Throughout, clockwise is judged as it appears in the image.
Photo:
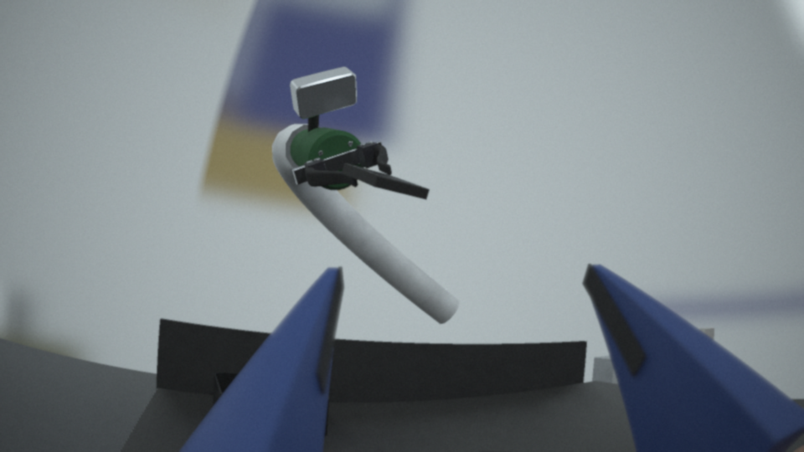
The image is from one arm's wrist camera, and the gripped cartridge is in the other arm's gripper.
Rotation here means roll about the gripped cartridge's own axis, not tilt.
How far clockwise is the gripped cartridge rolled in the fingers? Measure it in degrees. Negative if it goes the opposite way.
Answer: 32
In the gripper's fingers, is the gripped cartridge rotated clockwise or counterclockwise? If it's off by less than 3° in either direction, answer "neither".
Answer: clockwise
